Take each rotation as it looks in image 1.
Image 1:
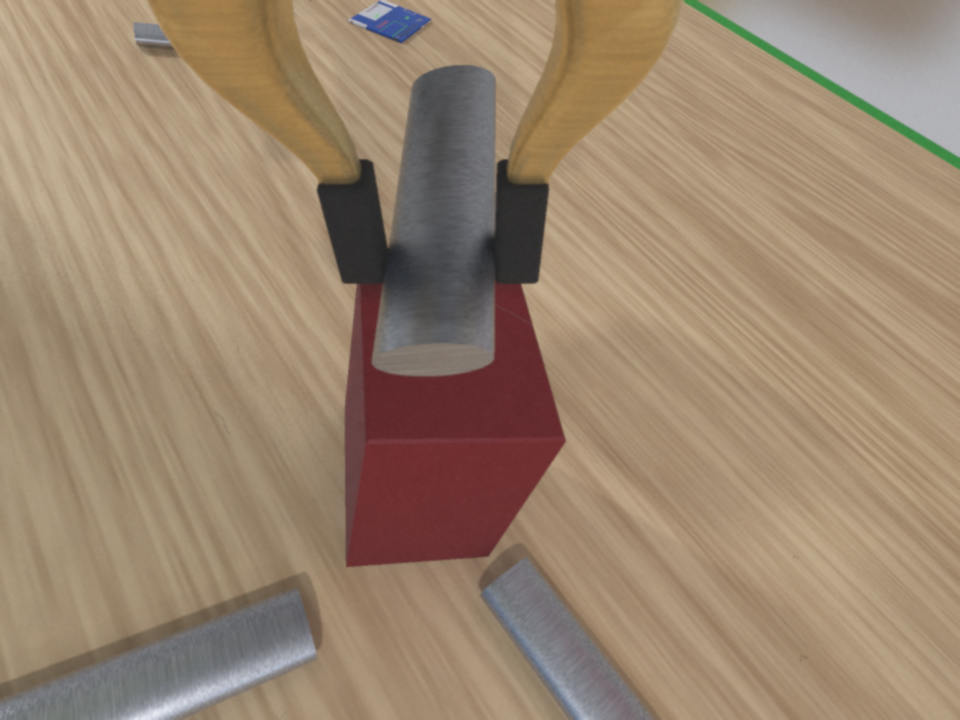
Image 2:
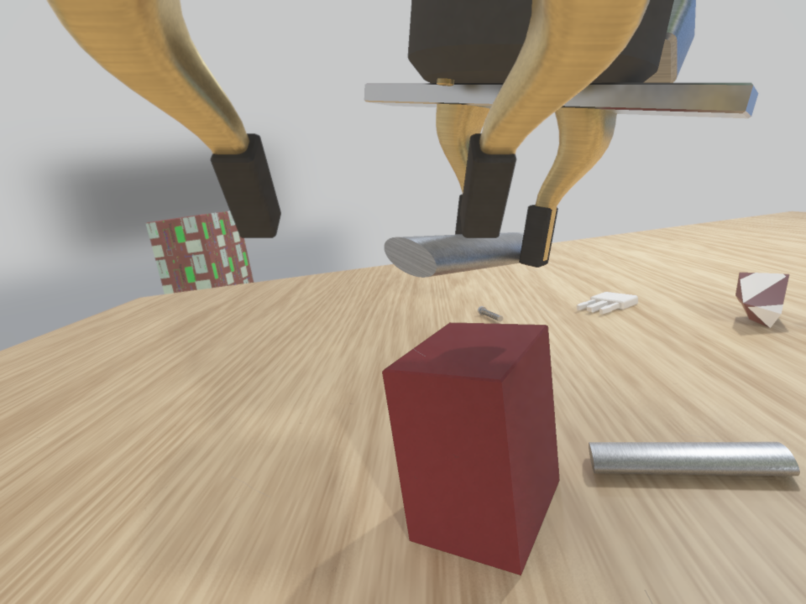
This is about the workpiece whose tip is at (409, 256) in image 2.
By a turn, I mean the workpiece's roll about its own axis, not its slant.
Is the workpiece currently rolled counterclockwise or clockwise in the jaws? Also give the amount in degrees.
9 deg counterclockwise
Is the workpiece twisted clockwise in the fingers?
No
